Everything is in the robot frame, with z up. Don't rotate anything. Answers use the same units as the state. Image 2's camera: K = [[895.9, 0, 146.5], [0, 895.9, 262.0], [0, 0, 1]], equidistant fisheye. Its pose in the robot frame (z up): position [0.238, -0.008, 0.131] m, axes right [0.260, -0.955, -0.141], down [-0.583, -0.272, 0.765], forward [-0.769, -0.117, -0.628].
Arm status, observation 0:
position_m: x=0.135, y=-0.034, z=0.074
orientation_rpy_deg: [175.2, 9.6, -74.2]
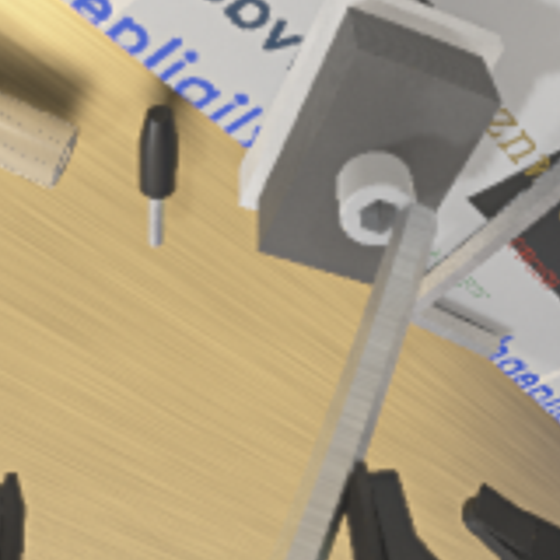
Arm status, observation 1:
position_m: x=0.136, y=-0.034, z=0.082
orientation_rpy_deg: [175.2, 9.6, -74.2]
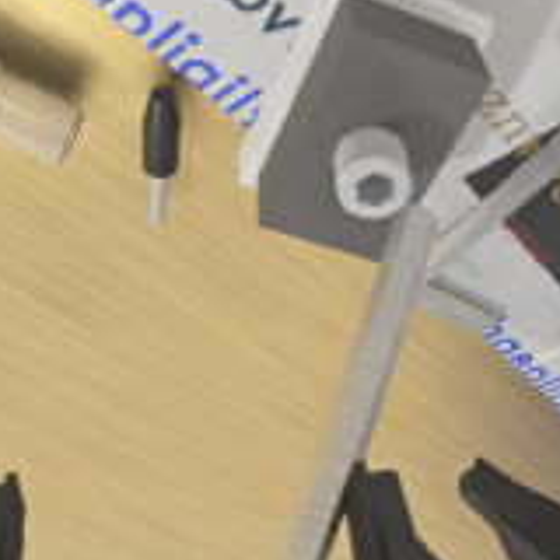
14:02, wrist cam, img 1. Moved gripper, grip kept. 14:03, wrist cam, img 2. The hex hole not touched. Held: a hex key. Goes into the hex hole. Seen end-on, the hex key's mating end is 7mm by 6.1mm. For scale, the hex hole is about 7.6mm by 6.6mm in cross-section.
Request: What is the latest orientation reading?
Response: [175.2, 9.6, -74.2]
